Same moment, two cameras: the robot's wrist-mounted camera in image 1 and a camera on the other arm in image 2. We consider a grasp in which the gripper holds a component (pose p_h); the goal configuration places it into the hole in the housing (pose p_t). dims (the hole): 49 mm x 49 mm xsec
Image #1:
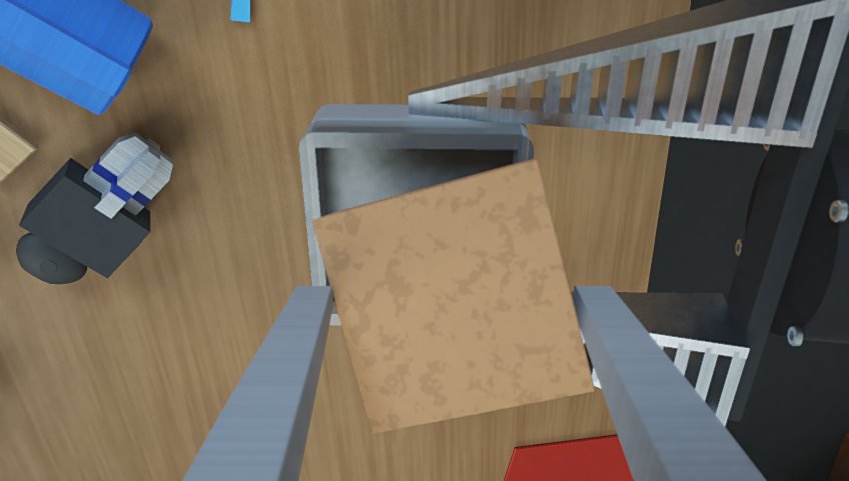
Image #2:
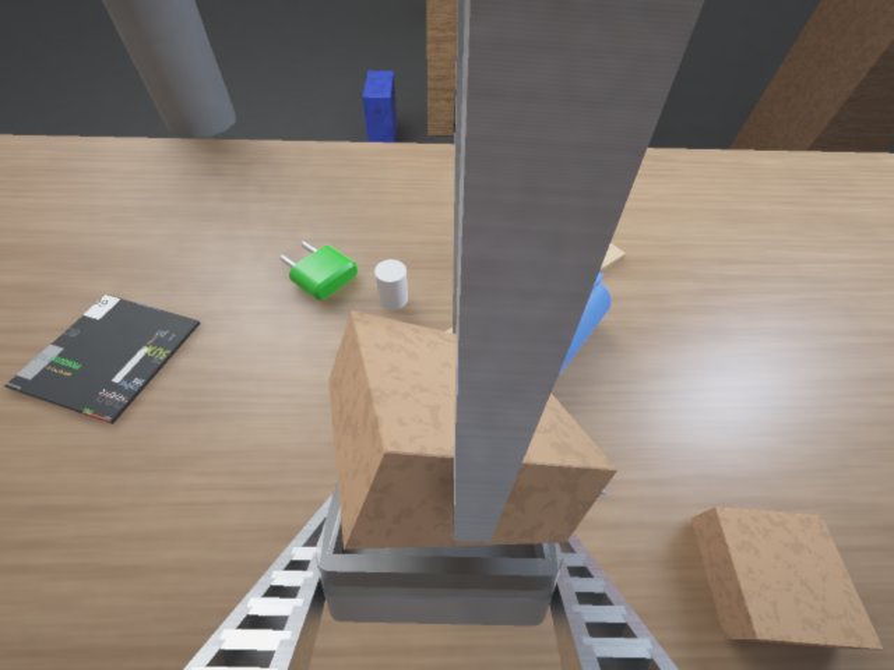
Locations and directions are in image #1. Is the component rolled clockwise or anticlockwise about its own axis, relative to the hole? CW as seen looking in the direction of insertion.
Anticlockwise
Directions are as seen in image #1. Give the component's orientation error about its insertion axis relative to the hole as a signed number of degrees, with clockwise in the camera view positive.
-17°
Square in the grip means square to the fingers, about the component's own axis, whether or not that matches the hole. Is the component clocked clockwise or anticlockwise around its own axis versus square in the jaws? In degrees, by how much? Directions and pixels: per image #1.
15 degrees anticlockwise
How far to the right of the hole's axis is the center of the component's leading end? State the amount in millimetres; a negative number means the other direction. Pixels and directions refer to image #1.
11.2
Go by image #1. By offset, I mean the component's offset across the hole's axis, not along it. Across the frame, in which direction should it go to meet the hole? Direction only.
left
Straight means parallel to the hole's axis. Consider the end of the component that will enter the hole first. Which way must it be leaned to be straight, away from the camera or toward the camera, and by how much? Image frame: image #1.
Toward the camera, 20°
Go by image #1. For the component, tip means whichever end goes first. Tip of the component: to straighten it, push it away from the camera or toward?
Toward
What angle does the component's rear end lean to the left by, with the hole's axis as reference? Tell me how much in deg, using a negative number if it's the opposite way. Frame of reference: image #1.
8
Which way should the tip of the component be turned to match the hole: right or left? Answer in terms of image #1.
Left
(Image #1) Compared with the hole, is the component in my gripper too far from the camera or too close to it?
It's too far from the camera.
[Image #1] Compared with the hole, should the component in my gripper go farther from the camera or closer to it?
It should go closer to the camera.
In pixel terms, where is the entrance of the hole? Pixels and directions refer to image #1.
[416, 238]
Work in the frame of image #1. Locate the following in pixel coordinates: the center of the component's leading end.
[461, 282]
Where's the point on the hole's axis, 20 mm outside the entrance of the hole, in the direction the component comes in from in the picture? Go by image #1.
[413, 279]
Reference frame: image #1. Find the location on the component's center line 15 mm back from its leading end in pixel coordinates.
[454, 297]
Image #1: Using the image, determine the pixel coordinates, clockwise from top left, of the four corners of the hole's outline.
[315, 147], [517, 150], [504, 316], [329, 313]
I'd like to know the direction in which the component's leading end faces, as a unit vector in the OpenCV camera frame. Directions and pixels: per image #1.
[0.17, -0.14, 0.98]
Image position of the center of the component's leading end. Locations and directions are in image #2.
[435, 454]
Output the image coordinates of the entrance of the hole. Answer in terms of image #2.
[441, 470]
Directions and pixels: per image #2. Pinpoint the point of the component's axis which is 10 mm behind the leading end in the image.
[451, 421]
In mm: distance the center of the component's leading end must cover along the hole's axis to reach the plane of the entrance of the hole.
18.8 mm
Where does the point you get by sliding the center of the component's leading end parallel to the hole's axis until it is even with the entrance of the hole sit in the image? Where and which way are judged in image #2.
[434, 505]
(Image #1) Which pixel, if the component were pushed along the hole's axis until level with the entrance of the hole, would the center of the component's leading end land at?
[459, 243]
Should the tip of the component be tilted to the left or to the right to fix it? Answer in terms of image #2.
The tip should be tilted to the right.
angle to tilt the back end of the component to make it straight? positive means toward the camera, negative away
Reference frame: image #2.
+8°
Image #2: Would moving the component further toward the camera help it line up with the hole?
No
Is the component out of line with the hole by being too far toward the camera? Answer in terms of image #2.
Yes
